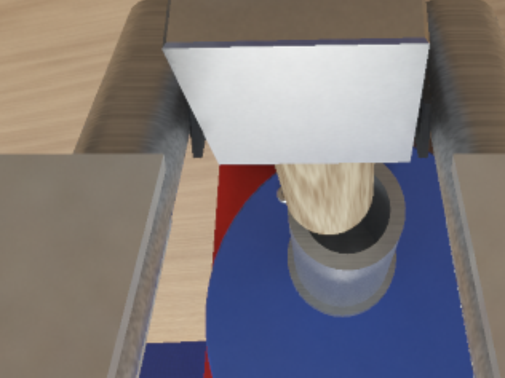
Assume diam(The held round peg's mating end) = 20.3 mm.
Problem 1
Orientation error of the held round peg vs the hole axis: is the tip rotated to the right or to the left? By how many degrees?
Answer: 2° right
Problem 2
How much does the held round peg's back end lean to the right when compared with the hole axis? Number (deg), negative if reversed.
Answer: -2
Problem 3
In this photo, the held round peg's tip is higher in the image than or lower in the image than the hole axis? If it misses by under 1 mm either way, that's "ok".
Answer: higher
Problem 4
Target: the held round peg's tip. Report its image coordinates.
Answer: (328, 188)
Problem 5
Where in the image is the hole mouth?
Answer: (346, 207)
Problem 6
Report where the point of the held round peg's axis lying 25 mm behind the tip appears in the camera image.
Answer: (324, 153)
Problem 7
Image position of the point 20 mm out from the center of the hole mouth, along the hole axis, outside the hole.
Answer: (349, 182)
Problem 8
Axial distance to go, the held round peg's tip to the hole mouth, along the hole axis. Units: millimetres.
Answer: Can't tell exactly from nearly end-on: roughly 0 to 12 mm. A look from the side would settle it.
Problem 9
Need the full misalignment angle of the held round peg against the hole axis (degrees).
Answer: 2
